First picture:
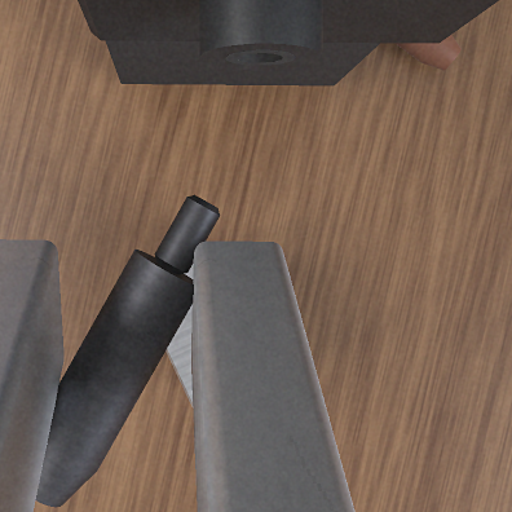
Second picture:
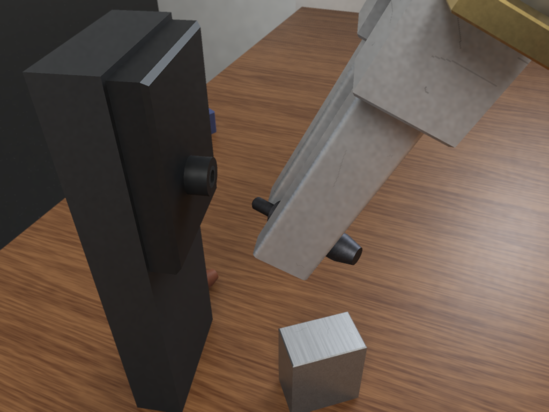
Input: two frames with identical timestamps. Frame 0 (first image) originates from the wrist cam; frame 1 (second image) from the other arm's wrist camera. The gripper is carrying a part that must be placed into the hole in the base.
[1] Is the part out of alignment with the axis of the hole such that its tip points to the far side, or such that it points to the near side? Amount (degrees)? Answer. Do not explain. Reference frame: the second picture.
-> far side, 22°
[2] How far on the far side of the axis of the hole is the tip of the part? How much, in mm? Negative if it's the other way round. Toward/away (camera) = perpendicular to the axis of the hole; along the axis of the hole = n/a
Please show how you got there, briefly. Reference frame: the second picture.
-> The second picture: tip at (254, 202), hole at (212, 176)
The first picture: tip at (206, 201), hole at (260, 57)
Let g be the gap along the axis, d the offset away from the second picture's camera, and s the offset downward in the second picture
s ≈ 8.8 mm
In the second picture it looks 18.0 mm out along the axis: 0.97 g + 0.26 d - 0.01 s = 18.0
In the first picture it looks -7.5 mm across the axis (right is positive): 0.73 d - 0.68 s = -7.5
Solving: g = 19.2 mm, d = -2.1 mm
Answer: -2.1
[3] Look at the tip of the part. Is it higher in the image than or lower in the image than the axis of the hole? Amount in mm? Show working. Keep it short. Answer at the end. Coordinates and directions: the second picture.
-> Tip at (254, 202), hole at (212, 176)
Gap along the axis ≈ 19.3 mm
Pushed straight in, it lands at (209, 197)
Its miss has a component of 21.2 px toward the bottom of the picture
Scale that way ≈ 2.41 px/mm
Offset = 21.2 / 2.41 = 8.8 mm
Answer: lower, 8.8 mm
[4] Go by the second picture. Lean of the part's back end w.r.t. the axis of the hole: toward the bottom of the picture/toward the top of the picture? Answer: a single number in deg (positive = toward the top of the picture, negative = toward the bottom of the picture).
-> -19
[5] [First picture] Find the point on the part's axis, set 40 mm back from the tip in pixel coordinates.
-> (70, 441)
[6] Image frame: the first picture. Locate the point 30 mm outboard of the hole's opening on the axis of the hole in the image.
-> (258, 279)
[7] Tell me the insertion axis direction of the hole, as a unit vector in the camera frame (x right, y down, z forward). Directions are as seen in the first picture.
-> [0.01, -1.00, 0.00]
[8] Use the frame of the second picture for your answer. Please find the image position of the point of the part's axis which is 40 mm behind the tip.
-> (337, 245)
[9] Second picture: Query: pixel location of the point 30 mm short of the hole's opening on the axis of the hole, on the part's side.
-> (283, 182)
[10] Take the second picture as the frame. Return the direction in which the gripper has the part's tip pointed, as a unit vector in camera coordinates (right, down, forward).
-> [-0.79, -0.41, 0.46]
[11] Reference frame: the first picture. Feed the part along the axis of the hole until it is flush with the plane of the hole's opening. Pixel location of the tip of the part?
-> (207, 66)
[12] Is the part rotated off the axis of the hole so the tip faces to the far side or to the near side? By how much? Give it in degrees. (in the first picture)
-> near side, 1°
